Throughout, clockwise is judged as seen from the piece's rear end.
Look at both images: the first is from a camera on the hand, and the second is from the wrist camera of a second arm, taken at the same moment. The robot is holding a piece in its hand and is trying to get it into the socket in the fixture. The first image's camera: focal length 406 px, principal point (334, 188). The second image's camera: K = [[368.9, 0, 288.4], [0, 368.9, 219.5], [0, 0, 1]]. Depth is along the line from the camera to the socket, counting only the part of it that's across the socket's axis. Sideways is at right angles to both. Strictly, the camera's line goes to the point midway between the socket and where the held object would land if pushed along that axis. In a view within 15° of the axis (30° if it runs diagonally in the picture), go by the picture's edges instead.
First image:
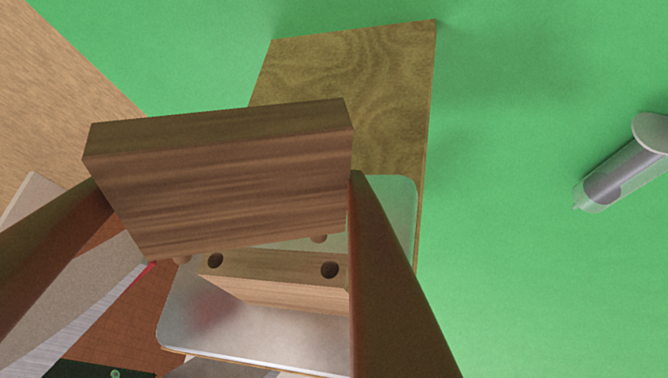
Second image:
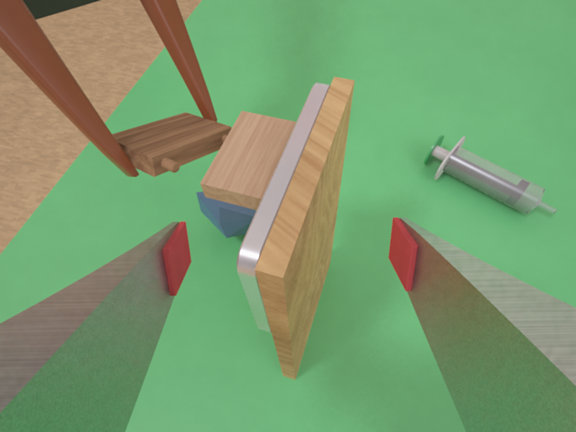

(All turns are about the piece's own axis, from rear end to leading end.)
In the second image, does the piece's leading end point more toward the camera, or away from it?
toward
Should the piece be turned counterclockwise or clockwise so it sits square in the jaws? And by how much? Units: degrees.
clockwise, 13°
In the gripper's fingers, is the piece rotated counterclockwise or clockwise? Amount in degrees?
counterclockwise, 13°
